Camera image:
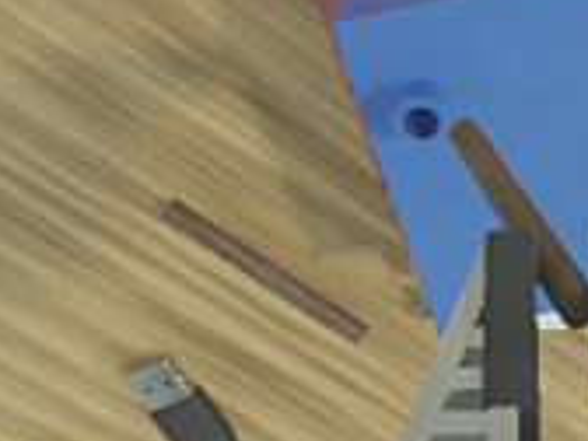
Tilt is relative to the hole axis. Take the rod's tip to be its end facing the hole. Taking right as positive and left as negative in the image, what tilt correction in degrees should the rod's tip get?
17°

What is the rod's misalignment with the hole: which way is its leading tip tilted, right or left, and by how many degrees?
Left, 17 degrees

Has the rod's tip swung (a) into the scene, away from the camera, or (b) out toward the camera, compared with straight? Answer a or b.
a

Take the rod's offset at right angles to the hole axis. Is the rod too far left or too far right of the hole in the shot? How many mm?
Right, 7.4 mm

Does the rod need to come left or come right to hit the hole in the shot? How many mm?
Left, 7.4 mm

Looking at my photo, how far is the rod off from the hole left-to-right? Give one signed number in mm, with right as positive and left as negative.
+7.4 mm

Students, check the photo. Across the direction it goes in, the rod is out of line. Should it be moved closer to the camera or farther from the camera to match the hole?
Farther

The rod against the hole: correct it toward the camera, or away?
away

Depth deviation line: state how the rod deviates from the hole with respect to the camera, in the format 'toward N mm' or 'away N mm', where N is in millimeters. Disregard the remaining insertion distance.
toward 4.2 mm
